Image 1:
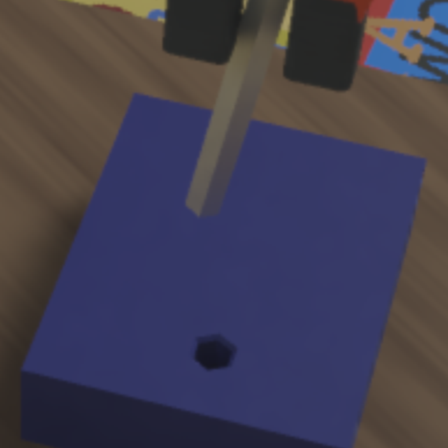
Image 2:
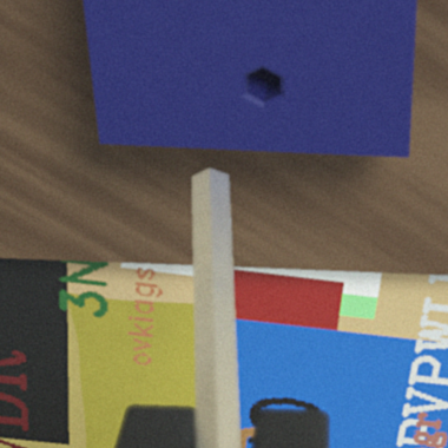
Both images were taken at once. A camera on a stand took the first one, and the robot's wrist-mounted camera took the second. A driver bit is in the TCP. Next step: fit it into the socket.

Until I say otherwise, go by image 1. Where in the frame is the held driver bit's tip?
(204, 202)
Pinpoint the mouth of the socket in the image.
(213, 352)
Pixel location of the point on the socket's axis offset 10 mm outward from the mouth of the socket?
(217, 312)
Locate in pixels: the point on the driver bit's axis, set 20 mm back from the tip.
(227, 129)
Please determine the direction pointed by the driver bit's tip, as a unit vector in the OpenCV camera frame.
[-0.15, 0.43, 0.89]
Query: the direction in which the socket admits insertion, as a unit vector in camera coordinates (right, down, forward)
[-0.05, 0.62, 0.79]
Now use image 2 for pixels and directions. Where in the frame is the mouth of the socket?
(263, 87)
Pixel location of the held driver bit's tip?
(210, 181)
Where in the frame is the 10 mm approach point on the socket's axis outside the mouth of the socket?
(256, 117)
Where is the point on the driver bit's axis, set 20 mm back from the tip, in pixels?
(213, 282)
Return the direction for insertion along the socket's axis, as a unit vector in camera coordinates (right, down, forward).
[-0.03, -0.58, 0.82]
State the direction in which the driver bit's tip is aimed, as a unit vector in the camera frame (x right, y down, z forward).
[-0.16, -0.72, 0.68]
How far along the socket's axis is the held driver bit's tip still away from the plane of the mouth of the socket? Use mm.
31.8 mm
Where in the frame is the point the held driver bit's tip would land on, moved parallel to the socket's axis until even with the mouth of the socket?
(237, 75)
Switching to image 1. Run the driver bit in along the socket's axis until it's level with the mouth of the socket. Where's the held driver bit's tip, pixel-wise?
(190, 337)
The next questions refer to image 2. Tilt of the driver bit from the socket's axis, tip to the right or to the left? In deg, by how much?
11° left
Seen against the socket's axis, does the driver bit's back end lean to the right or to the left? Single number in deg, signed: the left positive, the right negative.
-11
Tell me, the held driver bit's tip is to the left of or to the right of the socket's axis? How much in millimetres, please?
4.6 mm left
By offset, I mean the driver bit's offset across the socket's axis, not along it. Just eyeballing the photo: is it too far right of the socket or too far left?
It's too far left.
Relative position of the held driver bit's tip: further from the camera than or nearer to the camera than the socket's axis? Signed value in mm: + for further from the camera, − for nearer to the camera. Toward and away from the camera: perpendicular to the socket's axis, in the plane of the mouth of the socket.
-0.9
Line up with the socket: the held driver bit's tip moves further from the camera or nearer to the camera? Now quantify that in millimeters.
0.9 mm further
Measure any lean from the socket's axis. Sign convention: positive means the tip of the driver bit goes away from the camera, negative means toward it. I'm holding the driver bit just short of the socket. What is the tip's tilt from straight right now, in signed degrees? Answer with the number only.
-8
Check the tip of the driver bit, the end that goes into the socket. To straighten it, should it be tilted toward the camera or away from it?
Away from it
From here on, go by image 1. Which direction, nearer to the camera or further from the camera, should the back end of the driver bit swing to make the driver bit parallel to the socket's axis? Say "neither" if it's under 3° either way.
Further
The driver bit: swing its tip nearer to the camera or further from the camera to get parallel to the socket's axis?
Nearer
